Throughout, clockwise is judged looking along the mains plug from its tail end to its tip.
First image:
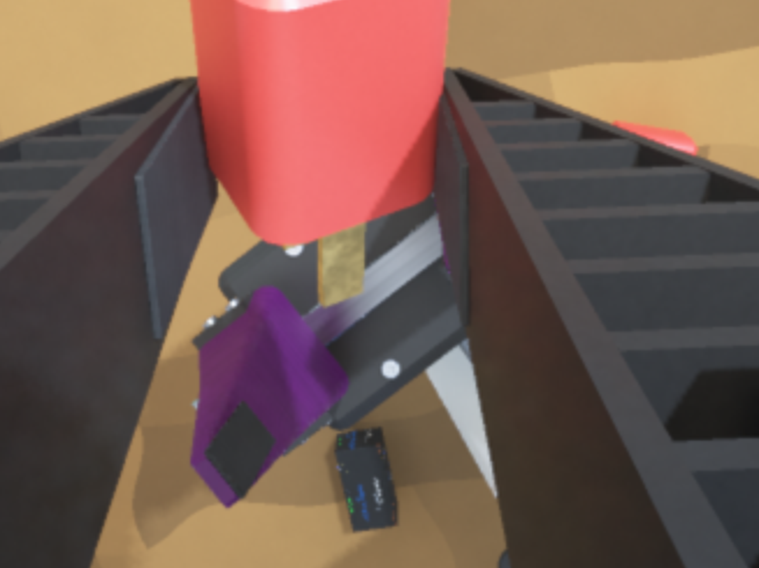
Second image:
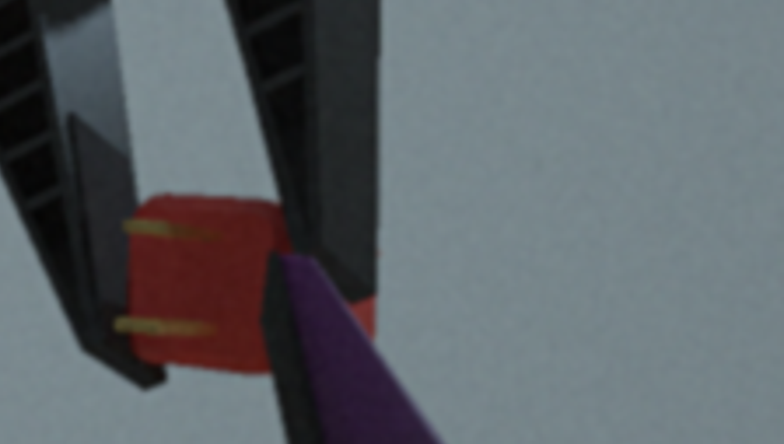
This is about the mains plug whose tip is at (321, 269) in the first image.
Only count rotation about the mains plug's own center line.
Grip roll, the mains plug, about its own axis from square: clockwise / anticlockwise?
anticlockwise

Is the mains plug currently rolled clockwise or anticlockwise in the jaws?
anticlockwise
